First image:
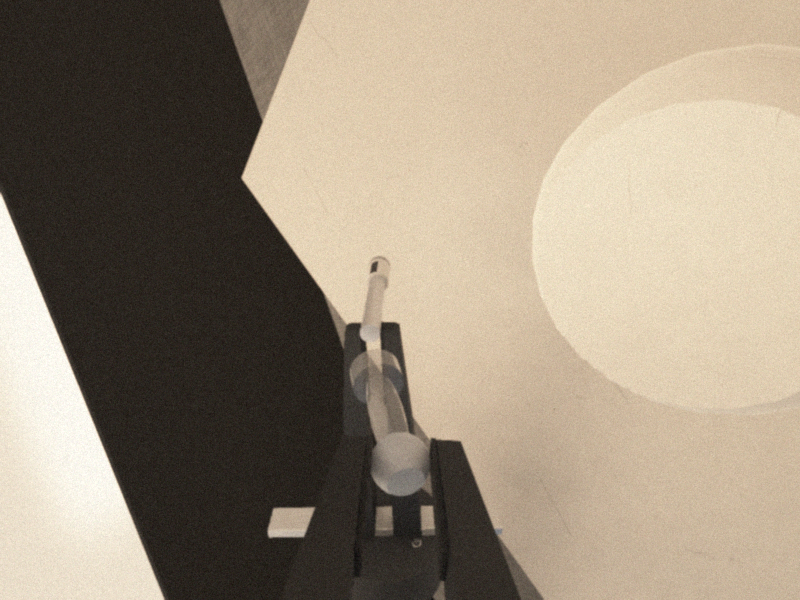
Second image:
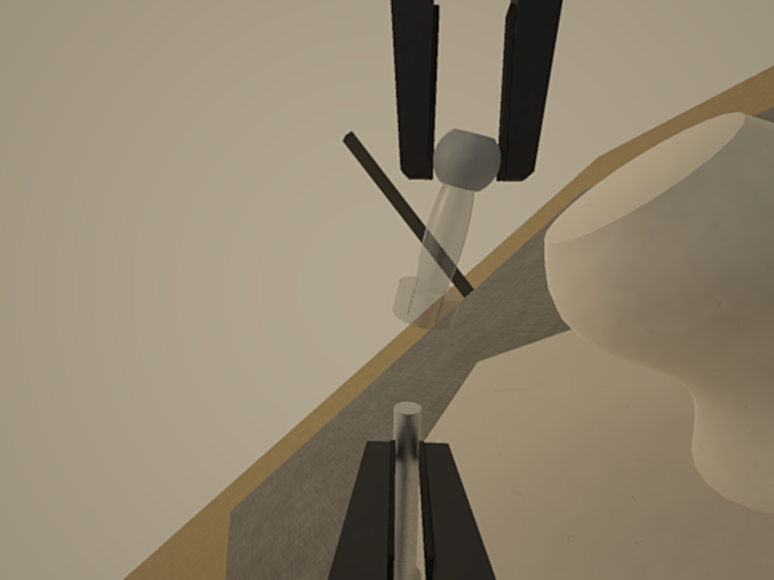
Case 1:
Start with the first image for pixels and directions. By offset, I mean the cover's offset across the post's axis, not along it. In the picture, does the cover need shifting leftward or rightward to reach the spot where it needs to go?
It needs shifting leftward.
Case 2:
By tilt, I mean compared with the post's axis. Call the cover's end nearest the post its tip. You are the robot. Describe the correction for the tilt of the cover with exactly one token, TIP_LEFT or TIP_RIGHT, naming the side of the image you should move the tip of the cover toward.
TIP_RIGHT
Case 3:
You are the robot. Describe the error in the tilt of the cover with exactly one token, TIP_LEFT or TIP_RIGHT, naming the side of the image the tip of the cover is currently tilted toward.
TIP_LEFT
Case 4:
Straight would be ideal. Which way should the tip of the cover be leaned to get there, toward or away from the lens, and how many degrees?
Away from the lens, 4.5°
